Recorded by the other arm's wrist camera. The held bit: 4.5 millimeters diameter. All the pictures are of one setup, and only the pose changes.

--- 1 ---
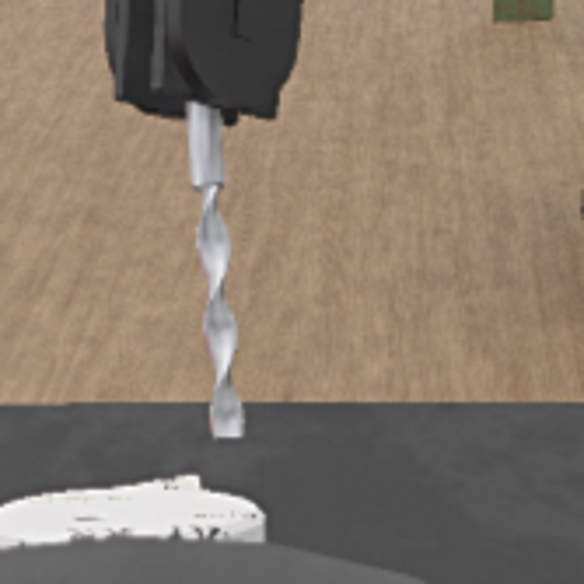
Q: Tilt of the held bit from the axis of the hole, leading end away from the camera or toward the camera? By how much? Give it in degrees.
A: Toward, 6°
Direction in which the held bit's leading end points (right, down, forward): [0.08, 1.00, 0.04]

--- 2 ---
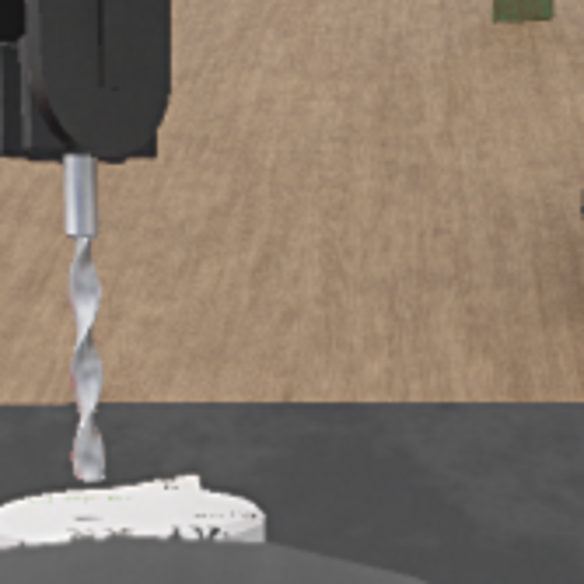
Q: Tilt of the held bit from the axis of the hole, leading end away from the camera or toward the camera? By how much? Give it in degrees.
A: 0°
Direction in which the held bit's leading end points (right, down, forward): [0.02, 0.99, 0.16]

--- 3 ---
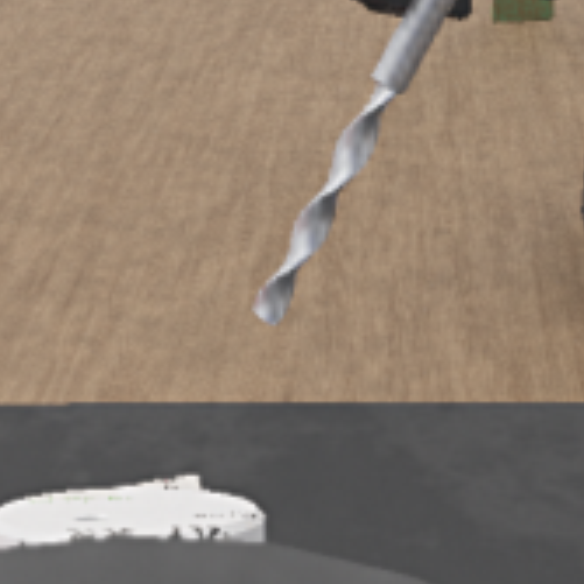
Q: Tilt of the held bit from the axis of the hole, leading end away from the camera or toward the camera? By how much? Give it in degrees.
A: Away, 19°
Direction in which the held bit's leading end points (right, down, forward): [-0.41, 0.80, 0.45]

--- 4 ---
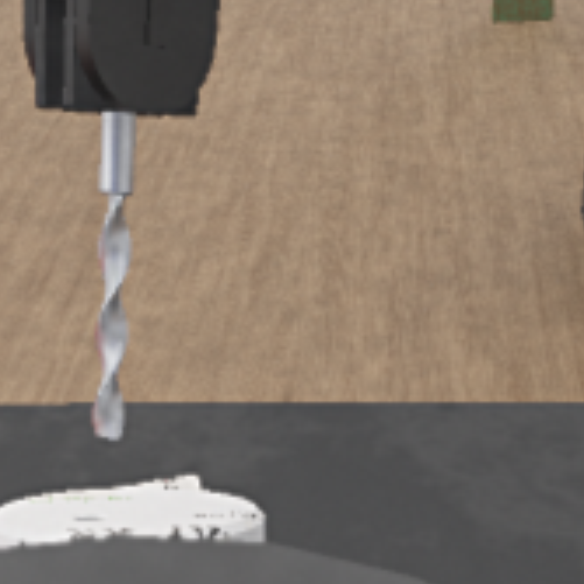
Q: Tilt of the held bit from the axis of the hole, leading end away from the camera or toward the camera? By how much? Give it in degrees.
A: Away, 5°
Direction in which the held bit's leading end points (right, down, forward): [-0.04, 0.97, 0.24]

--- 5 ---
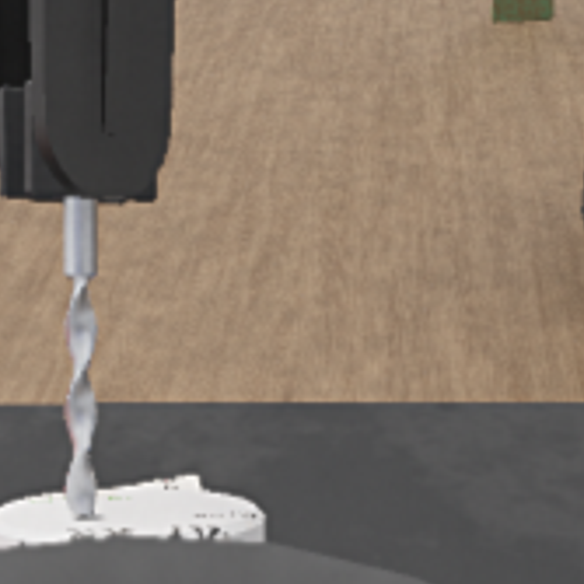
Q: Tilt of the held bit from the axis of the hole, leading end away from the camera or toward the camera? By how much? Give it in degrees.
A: 0°
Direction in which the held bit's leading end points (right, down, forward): [-0.01, 0.99, 0.15]

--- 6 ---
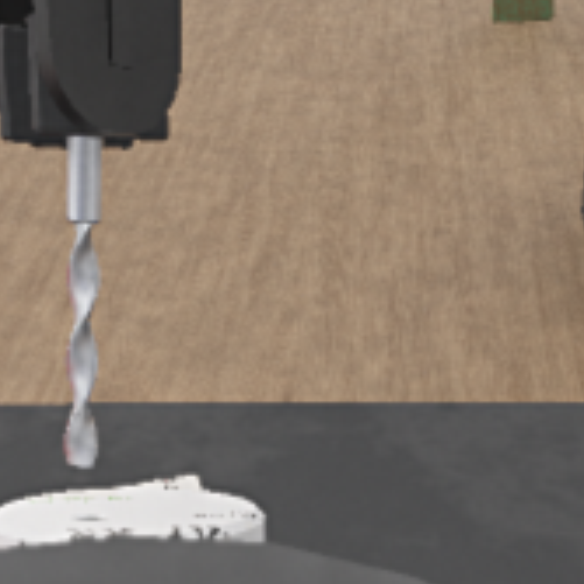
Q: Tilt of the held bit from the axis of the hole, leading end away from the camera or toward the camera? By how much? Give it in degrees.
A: Away, 3°
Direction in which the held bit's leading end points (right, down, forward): [-0.02, 0.98, 0.21]

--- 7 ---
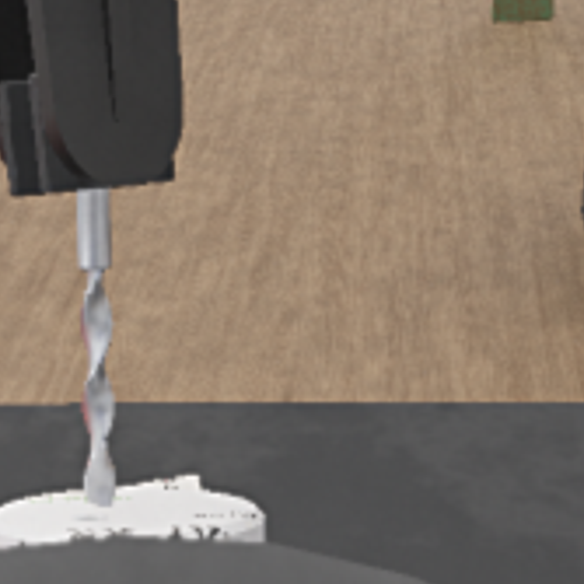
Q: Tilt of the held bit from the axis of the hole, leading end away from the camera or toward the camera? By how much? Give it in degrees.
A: Away, 6°
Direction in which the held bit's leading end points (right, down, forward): [0.01, 0.96, 0.26]
